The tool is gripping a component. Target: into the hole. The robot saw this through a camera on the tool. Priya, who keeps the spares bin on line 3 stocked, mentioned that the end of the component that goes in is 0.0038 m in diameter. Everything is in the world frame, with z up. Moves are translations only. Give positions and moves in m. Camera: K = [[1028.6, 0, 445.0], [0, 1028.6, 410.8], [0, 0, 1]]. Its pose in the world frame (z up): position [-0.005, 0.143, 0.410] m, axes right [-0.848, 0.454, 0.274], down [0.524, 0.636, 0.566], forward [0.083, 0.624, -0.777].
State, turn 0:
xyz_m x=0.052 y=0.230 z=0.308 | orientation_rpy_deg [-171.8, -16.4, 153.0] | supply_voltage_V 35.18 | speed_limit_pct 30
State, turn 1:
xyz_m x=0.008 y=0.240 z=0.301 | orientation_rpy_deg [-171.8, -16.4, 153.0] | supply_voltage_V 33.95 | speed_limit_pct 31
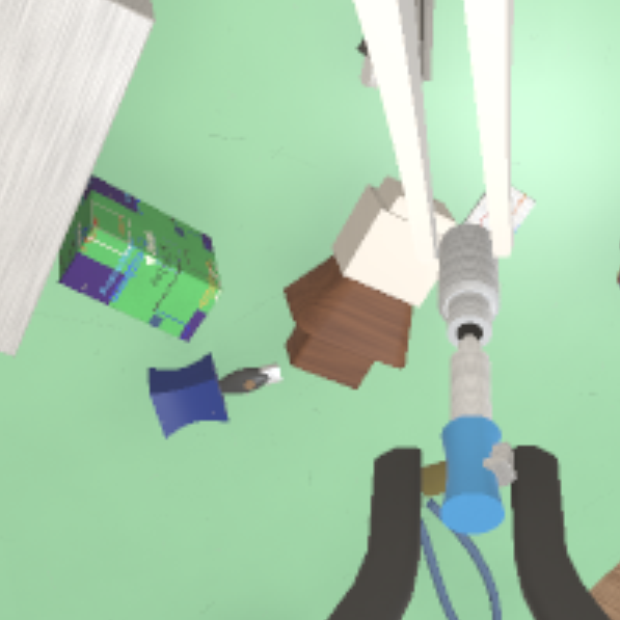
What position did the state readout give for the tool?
x=0.008 y=0.240 z=0.301

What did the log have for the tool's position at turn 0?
x=0.052 y=0.230 z=0.308

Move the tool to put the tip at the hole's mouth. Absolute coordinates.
x=0.007 y=0.240 z=0.299
